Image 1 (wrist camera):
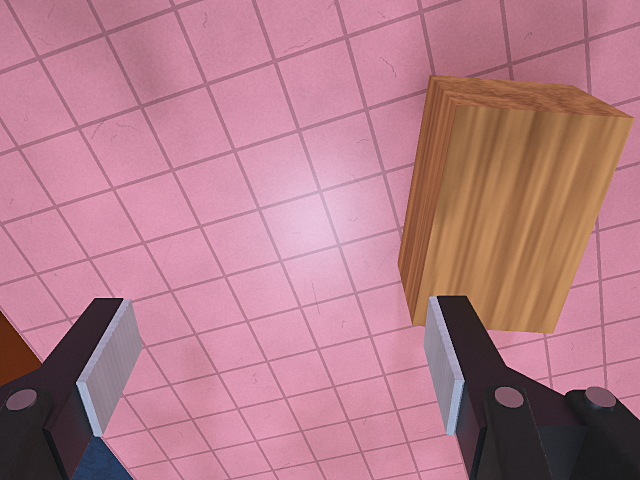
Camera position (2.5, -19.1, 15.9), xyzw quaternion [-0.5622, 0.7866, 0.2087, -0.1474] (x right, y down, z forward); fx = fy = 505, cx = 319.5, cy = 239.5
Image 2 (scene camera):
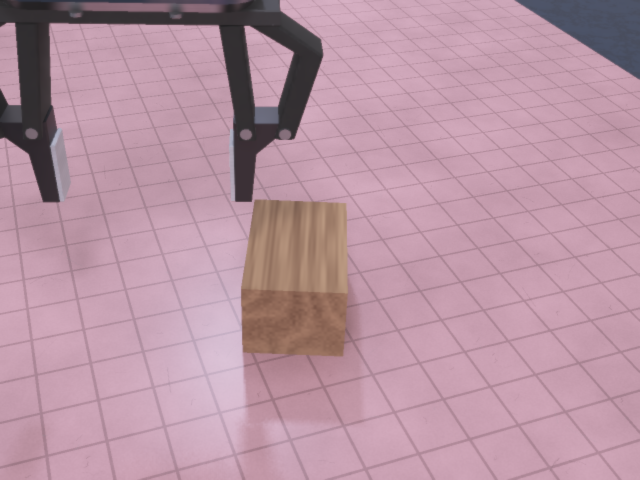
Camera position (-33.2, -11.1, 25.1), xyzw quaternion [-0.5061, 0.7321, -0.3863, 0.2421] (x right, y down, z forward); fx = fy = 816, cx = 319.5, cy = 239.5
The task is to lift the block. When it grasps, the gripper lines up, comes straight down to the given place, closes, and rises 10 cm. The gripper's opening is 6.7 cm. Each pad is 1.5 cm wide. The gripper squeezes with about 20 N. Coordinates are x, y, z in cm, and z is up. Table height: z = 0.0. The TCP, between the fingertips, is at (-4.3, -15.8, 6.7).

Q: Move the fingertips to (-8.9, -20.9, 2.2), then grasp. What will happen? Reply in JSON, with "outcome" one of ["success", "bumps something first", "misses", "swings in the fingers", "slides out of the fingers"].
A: {"outcome": "success"}

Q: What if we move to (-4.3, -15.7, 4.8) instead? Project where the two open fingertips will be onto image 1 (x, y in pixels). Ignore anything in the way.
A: (158, 278) and (410, 276)

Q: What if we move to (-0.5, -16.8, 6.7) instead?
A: (89, 167) and (432, 164)

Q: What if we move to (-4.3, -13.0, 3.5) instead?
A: (89, 277) and (315, 276)

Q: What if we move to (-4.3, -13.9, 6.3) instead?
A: (74, 332) and (346, 330)

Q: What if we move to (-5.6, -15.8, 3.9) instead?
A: (190, 296) and (418, 294)

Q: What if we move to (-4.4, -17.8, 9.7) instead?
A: (190, 407) and (573, 406)

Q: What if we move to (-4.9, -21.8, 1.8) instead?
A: (374, 185) and (596, 183)

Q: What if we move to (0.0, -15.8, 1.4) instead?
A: (122, 93) and (358, 91)
